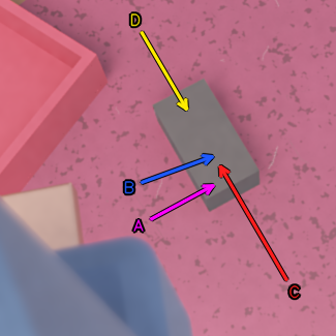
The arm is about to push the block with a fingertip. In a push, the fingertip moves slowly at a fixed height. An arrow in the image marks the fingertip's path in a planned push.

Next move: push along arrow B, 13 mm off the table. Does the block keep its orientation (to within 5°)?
No.
